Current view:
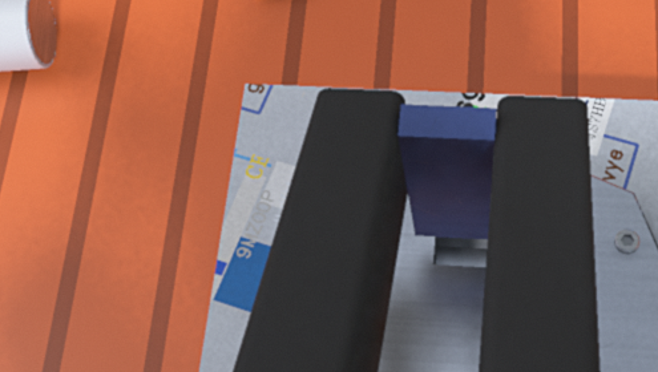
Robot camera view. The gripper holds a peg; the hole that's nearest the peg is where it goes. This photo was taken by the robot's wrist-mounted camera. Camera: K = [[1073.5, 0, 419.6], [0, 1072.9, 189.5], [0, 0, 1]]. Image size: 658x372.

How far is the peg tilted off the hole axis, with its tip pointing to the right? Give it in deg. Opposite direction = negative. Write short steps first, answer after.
Tip at (454, 224)
30 mm back along its center line: (449, 151)
If it were straight, that would be at (449, 151)
The difference has a component of 0.2 px to the right
At about 6.64 px/mm, that's 0.2 / 6.64 = 0.0 mm
Its back end leans asin(0.0 / 30) = 0° that way
So: 0

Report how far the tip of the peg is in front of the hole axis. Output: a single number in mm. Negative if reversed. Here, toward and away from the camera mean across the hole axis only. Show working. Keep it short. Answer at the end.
Tip at (454, 224), hole at (475, 249)
Gap along the axis ≈ 11.8 mm
Pushed straight in, it lands at (456, 247)
Its miss has a component of 3.1 px away from the viewer
Scale that way ≈ 5.05 px/mm
Offset = 3.1 / 5.05 = 0.6 mm
So: -0.6

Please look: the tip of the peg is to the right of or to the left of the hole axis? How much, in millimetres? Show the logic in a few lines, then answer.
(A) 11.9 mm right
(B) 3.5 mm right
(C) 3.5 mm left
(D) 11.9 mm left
Tip at (454, 224), hole at (475, 249)
Gap along the axis ≈ 11.8 mm
Pushed straight in, it lands at (456, 247)
Its miss has a component of 18.6 px to the left
Scale that way ≈ 5.37 px/mm
Offset = 18.6 / 5.37 = 3.5 mm
So: C

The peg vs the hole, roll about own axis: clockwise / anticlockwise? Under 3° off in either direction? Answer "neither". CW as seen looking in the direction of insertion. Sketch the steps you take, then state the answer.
Across its tip, its midline runs from (416, 222) to (493, 226)
Matched to the hole, that would run from (416, 222) to (493, 226)
So it's rolled about 0°
So: neither

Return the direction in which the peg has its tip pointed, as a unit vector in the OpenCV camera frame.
[0.06, 0.39, 0.92]

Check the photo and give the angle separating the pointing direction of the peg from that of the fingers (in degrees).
62°

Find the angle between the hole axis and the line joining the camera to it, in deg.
20°
